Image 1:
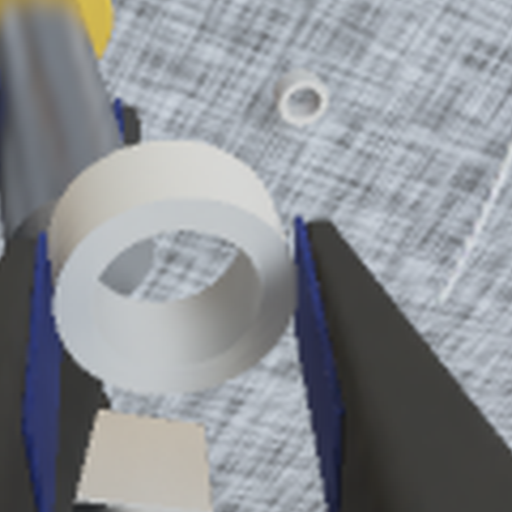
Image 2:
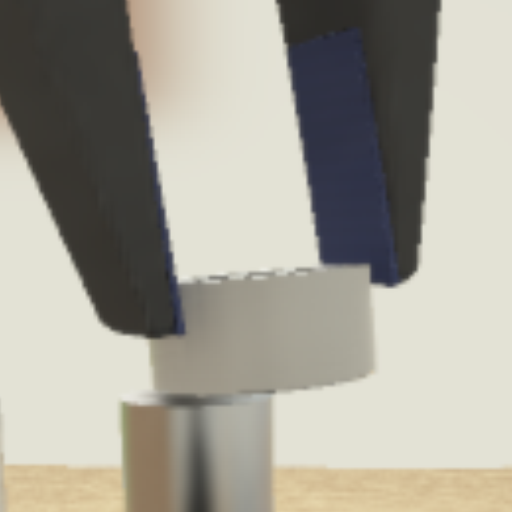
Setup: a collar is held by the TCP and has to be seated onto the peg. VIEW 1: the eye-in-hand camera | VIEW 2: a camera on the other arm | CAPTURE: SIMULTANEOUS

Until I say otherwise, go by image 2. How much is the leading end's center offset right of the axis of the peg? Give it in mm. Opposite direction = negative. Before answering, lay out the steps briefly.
Leading end at [265, 379], peg at [196, 395]
Gap along the axis ≈ 0.8 mm
Pushed straight on, it lands at [265, 388]
Its miss has a component of 69.2 px right
Scale that way ≈ 10.45 px/mm
Offset = 69.2 / 10.45 = 6.6 mm
Answer: 6.6
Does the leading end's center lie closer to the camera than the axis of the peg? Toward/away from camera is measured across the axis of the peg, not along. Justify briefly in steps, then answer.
Image 2: leading end at [265, 379], peg at [196, 395]
Image 1: leading end at [163, 238], peg at [81, 255]
Let g be the gap along the axis, d the offset away from image 2's camera, and s the offset to the right in image 2
s ≈ 6.6 mm
In image 2 it looks 1.4 mm out along the axis: 0.99 g + 0.13 d = 1.4
In image 1 it looks 0.1 mm out along the axis: 0.6 g - 0.69 d + 0.41 s = 0.1
Solving: g = 0.8 mm, d = 4.5 mm
Answer: No
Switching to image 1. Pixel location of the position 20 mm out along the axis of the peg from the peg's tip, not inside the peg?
[113, 394]
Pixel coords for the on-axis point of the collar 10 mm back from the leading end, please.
[177, 299]
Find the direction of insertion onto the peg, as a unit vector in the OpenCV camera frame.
[-0.22, -0.42, 0.88]
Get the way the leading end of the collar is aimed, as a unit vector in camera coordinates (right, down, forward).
[-0.16, -0.39, 0.91]
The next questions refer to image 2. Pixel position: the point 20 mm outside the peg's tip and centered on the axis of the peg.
[191, 181]
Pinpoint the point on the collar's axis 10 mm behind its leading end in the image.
[256, 277]
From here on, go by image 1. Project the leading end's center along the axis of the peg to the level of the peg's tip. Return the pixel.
[161, 233]
